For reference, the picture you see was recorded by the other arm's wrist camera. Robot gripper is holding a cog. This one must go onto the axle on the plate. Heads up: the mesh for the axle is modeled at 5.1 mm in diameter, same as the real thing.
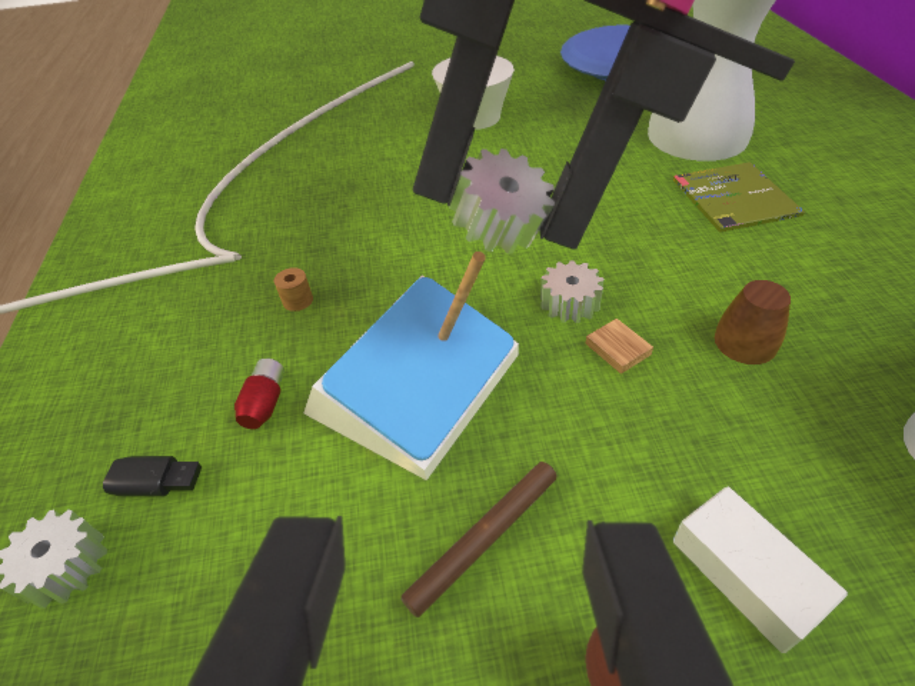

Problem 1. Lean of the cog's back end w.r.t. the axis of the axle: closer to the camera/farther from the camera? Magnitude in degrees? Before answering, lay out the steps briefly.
Leading end at (494, 216)
10 mm back along its center line: (503, 196)
If it were straight, that would be at (503, 196)
The difference has a component of 0.3 px closer to the camera
At about 2.02 px/mm, that's 0.3 / 2.02 = 0.1 mm
Its back end leans asin(0.1 / 10) = 1° that way, so its leading end points farther from the camera
Answer: closer, 1°
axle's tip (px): (479, 256)
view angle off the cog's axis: 46°
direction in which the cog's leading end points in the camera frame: [-0.27, 0.48, 0.84]
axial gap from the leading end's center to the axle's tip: 22.8 mm
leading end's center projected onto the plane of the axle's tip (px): (476, 256)
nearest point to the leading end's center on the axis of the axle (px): (497, 216)
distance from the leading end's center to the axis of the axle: 1.2 mm
